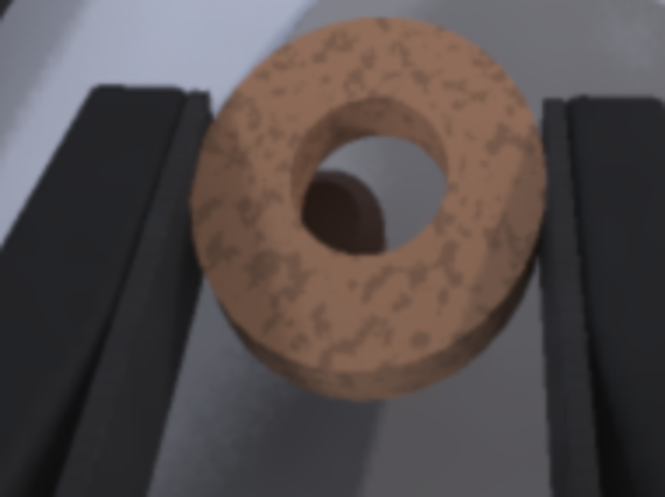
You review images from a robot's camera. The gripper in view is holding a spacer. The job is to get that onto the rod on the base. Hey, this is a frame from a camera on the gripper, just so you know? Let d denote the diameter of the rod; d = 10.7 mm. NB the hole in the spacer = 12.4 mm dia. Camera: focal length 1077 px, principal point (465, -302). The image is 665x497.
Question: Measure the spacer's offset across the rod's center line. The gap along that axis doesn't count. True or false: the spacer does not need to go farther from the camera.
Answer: False
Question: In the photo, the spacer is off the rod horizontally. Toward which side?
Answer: The right side
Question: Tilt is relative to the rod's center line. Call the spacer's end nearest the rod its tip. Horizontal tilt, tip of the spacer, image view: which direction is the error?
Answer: Right
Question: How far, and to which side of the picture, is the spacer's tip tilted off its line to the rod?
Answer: 2° to the right
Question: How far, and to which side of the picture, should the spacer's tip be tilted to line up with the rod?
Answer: 2° to the left
